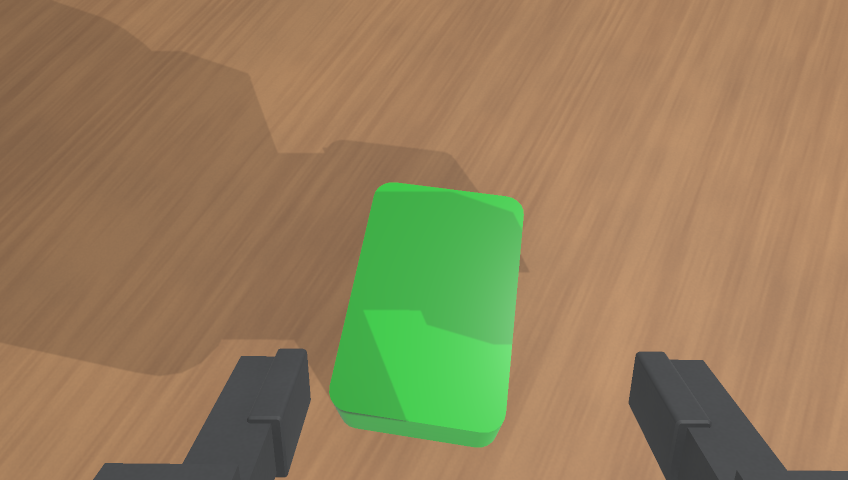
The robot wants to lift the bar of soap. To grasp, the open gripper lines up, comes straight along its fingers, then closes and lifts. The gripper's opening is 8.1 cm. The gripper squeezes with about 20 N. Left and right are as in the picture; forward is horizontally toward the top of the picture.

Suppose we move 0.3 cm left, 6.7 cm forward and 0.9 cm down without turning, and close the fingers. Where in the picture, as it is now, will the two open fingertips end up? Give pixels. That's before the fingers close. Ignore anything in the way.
(322, 176) and (578, 178)

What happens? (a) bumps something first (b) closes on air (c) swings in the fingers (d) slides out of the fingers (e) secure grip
b

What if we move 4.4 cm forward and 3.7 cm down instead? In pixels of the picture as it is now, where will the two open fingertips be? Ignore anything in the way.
(339, 279) and (577, 281)

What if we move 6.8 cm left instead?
(39, 375) and (358, 378)

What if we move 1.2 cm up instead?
(300, 361) and (646, 364)
